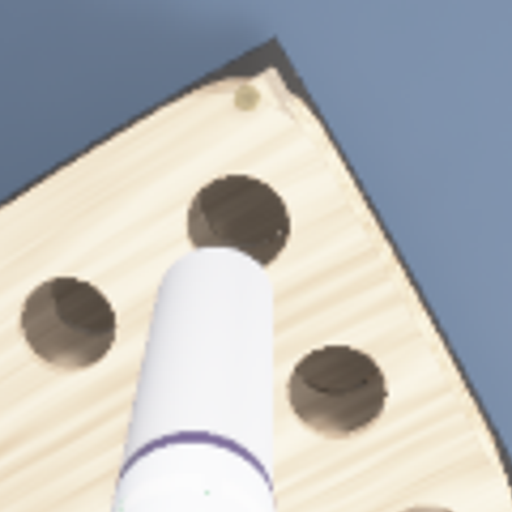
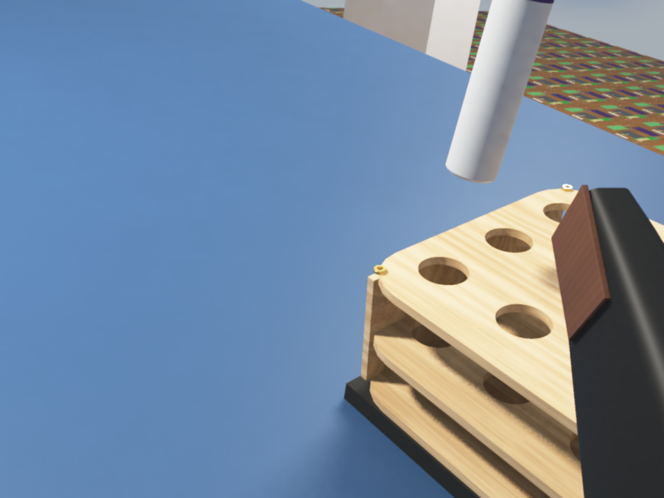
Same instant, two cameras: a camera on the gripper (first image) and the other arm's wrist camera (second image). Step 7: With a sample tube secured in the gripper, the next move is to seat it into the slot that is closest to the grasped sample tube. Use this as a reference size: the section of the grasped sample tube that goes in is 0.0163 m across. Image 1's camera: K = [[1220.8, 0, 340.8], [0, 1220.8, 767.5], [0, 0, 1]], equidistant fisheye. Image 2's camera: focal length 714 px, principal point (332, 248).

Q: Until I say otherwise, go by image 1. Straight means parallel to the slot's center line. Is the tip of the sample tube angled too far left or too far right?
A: Too far left
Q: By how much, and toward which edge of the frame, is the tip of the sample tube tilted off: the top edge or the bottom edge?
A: 10° toward the top edge
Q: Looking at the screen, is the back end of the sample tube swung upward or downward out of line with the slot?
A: downward
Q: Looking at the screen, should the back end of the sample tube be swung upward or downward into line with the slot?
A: upward
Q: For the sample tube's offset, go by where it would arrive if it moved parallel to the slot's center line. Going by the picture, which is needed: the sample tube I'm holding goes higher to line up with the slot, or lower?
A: higher
